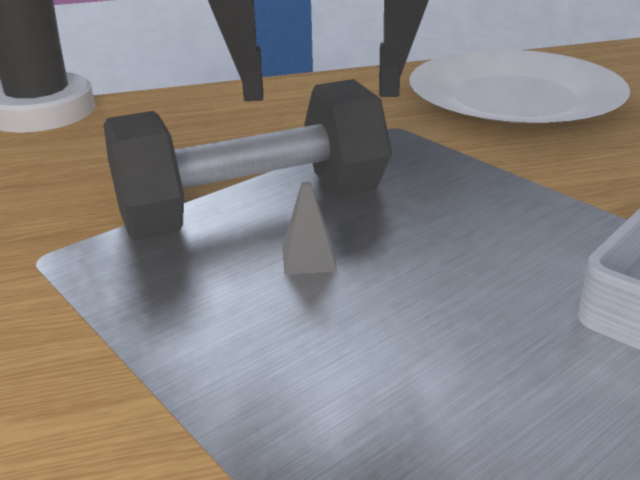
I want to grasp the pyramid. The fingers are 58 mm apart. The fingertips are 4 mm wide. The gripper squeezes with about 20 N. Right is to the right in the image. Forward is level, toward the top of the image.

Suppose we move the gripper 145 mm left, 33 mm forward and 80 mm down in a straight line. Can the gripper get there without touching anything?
No.
